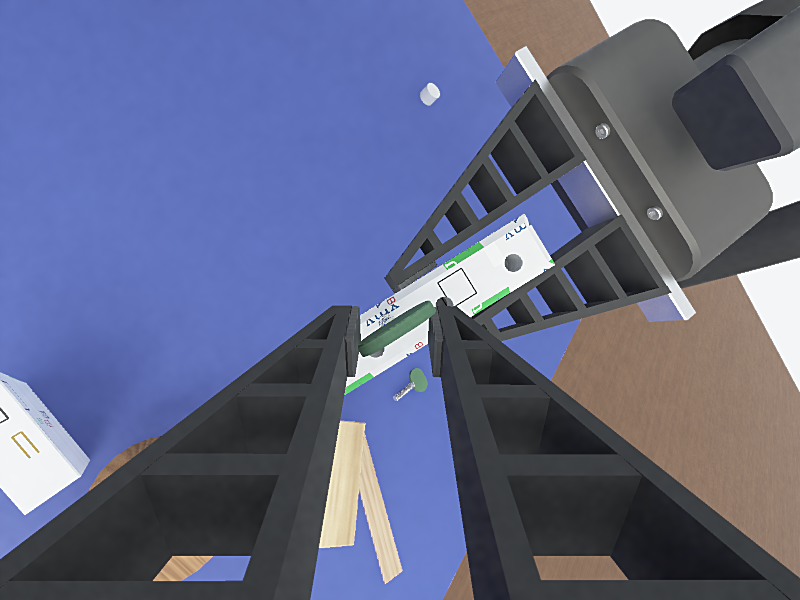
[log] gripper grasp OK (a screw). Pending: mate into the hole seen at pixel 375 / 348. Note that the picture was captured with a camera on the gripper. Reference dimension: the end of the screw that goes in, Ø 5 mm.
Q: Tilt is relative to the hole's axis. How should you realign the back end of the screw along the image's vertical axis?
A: Tilt it down

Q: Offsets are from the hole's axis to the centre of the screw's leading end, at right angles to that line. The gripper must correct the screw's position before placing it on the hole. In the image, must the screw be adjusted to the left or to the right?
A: To the left

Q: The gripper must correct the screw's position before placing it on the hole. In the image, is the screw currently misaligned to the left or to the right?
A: To the right

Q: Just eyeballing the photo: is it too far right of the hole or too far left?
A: It's too far right.

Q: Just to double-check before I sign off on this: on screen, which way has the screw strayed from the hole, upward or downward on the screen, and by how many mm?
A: Upward, 8.5 mm

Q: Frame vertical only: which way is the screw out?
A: Toward the top

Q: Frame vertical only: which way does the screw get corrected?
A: Toward the bottom

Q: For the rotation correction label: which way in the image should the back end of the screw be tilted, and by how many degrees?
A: Left, 6°

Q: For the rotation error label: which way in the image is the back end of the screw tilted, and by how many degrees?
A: Right, 6°

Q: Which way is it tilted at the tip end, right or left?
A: left
